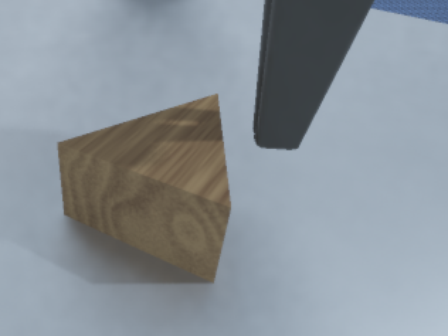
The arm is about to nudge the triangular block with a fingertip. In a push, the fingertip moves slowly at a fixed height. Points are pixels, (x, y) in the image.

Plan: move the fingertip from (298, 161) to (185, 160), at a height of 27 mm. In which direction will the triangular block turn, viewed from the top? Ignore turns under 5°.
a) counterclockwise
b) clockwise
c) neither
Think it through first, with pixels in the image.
In the image, it goes mostly left.
The center of mass is at (164, 179). Projected to the push's height, it's at (166, 159).
The push's line passes through the center of mass.
Pushing left, through the center of mass, slides it with almost no turn.
Answer: c
